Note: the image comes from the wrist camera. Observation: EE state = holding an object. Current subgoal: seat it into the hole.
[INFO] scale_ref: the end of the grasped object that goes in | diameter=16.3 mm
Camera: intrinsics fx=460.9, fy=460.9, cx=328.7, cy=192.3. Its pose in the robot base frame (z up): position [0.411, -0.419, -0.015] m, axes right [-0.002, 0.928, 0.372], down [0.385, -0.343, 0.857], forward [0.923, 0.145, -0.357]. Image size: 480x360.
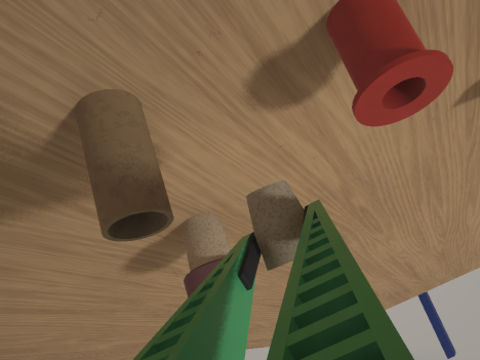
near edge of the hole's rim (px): (131, 215)
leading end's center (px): (266, 188)
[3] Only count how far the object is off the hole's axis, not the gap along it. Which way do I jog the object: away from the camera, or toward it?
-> away
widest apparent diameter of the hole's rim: 62 px
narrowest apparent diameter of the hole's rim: 24 px
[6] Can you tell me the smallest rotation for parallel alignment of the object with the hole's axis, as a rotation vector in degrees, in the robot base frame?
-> [2, -17, 0]
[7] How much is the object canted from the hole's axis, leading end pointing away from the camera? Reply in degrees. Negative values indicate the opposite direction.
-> -16
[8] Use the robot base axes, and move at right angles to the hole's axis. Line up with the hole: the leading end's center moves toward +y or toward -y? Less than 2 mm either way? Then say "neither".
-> -y
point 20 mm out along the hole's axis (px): (155, 290)
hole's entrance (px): (138, 225)
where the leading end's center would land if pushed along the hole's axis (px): (262, 178)
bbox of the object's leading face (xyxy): [246, 180, 285, 197]
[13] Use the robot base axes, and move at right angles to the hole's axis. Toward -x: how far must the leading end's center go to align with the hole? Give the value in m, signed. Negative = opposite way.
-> -0.0020
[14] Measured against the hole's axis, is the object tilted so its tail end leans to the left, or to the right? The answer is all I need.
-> right
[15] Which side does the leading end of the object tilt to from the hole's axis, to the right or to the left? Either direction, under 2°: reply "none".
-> left
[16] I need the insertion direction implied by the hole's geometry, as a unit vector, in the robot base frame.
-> [0.00, 0.00, -1.00]
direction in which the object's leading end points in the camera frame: [-0.39, -0.92, 0.07]
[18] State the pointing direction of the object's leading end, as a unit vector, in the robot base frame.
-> [-0.29, -0.04, -0.96]
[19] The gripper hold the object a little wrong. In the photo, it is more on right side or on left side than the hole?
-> Right side
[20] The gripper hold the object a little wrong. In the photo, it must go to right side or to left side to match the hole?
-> Left side
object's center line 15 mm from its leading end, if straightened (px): (283, 233)
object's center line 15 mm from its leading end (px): (285, 235)
